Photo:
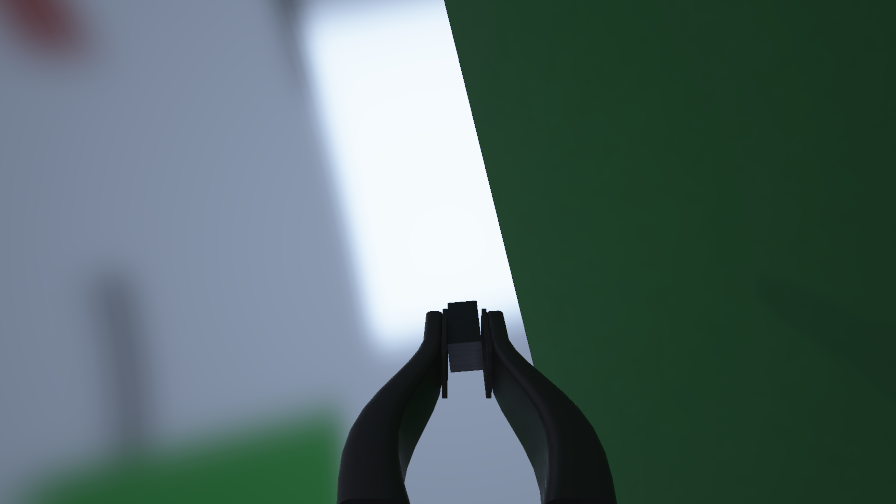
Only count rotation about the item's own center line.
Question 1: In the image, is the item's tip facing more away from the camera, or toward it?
away
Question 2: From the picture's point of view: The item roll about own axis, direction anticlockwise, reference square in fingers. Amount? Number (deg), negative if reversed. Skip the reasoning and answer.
5.3
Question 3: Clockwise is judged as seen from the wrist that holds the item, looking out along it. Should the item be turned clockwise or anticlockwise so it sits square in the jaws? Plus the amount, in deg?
clockwise, 5.3 deg
